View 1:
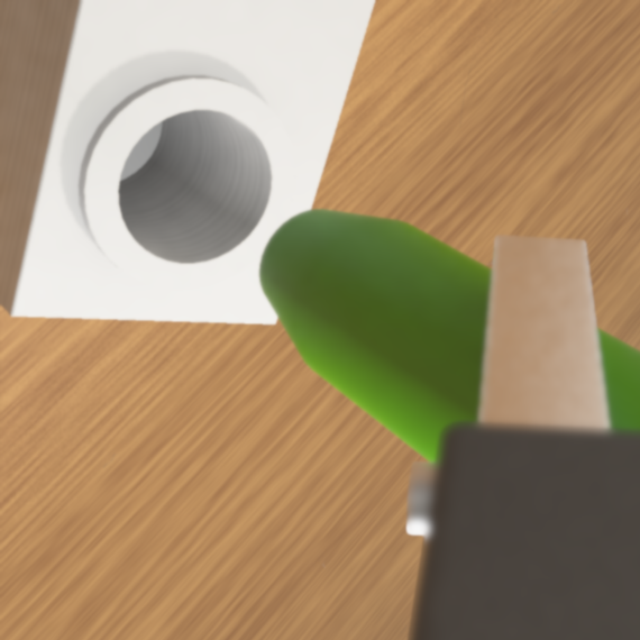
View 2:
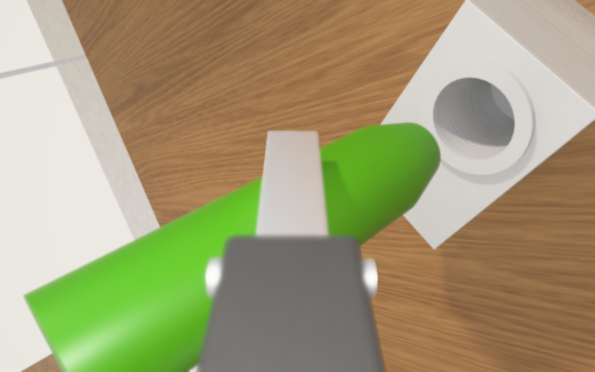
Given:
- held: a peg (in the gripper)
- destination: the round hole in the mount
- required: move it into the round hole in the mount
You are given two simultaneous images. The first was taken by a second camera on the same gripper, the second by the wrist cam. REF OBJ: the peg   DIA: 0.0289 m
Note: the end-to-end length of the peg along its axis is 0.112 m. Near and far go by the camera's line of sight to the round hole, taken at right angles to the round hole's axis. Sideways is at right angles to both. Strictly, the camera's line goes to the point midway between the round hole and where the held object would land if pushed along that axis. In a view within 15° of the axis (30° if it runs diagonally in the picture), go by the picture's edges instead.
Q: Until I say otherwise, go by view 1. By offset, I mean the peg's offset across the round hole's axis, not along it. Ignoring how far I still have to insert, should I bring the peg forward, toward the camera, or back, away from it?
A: I should bring it forward.

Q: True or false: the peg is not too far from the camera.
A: False

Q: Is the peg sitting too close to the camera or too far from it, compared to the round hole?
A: Too far
